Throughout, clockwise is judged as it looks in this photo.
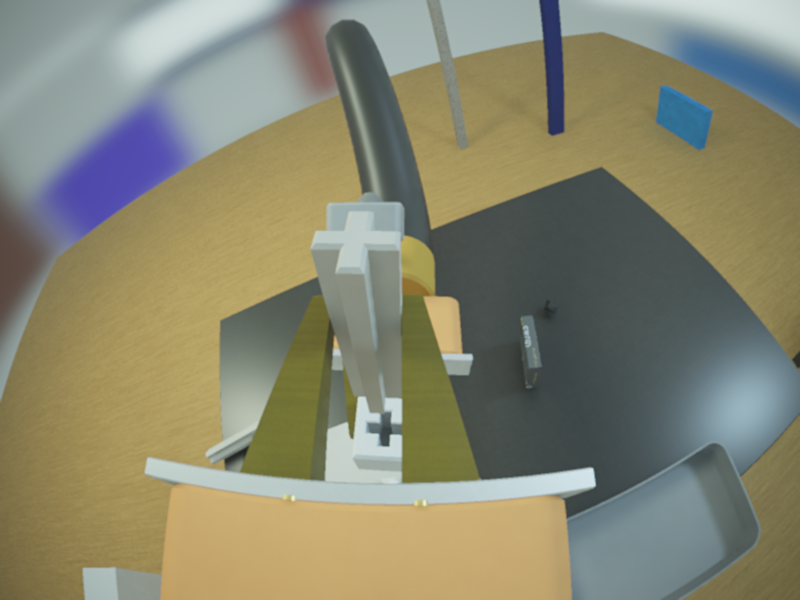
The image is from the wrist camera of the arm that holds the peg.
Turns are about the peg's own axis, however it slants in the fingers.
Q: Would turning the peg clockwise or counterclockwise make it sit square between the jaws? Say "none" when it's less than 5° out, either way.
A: none
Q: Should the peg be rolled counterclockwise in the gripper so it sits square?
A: Yes
